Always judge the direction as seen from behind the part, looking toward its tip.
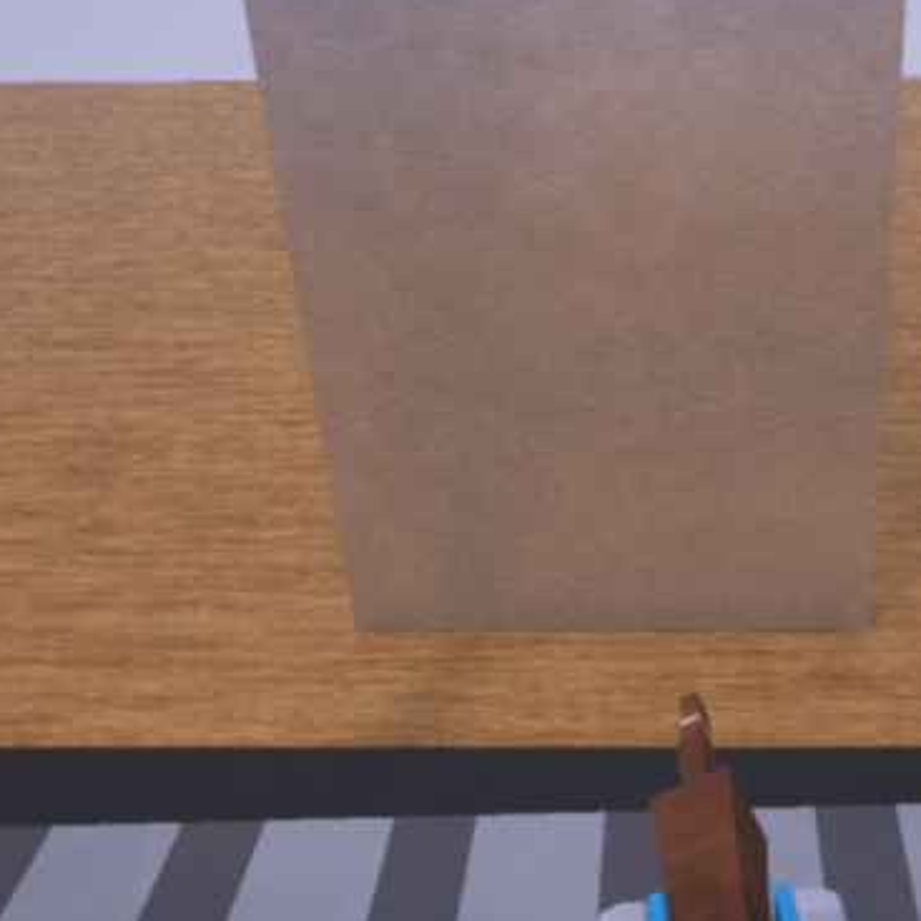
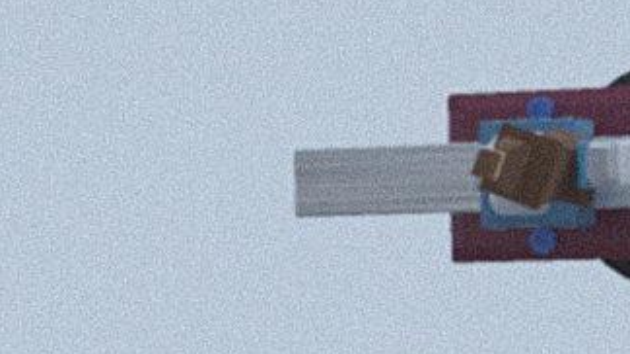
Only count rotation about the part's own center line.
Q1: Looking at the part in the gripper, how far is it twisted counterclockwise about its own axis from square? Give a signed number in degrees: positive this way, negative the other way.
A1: 22
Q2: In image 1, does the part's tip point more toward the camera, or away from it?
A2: Away
